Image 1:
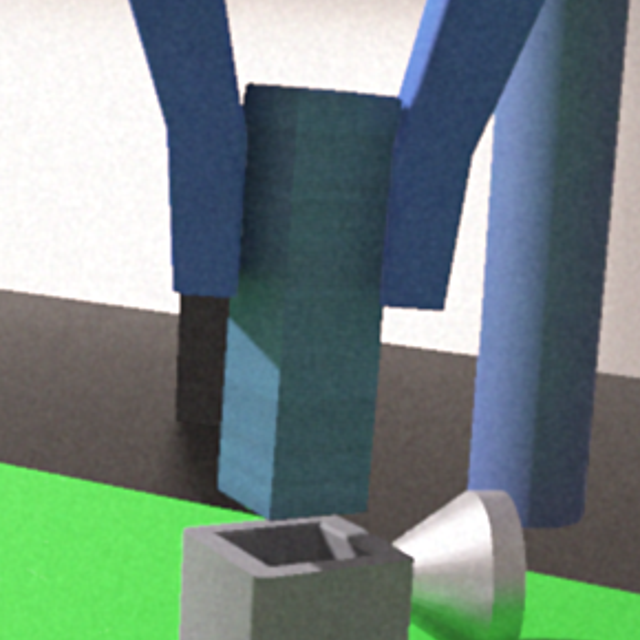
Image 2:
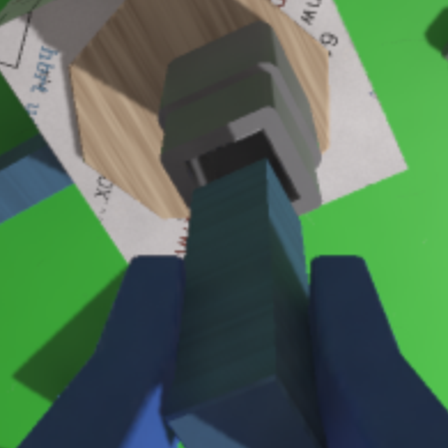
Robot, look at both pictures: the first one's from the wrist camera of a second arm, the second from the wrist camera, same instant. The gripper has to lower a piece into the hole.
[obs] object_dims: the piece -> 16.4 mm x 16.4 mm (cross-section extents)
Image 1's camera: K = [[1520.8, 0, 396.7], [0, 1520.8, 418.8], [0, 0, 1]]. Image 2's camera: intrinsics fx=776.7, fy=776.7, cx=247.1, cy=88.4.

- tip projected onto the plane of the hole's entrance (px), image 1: [289, 538]
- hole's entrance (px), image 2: [242, 181]
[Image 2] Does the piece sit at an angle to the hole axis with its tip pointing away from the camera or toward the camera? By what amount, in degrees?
away, 1 degree
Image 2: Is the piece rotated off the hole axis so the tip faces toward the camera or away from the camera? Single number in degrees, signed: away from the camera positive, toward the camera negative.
+1
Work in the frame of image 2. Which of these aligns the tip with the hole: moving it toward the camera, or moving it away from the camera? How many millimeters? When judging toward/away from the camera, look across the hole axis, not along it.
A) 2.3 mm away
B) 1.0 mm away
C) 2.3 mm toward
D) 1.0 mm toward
C
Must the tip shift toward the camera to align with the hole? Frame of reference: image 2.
yes
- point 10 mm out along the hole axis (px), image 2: [242, 206]
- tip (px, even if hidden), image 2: [247, 204]
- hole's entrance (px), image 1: [297, 543]
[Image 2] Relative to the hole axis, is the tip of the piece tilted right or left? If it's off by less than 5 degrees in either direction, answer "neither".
neither
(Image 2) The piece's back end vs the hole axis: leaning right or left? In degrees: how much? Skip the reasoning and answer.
left, 1 degree
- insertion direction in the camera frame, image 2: [-0.02, -0.40, 0.92]
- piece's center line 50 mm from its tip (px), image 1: [316, 165]
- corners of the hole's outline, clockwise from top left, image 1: [218, 532], [319, 522], [377, 553], [271, 565]
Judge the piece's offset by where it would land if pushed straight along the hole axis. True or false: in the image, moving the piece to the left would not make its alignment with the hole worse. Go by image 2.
True
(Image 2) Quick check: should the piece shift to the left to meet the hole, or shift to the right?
It should shift to the left.
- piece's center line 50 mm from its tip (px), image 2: [247, 383]
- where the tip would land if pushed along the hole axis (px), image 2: [246, 190]
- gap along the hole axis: 5.6 mm
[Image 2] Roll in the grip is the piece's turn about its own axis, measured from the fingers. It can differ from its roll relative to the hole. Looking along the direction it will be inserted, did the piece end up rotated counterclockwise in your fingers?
Yes
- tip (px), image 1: [291, 502]
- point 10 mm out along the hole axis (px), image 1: [300, 477]
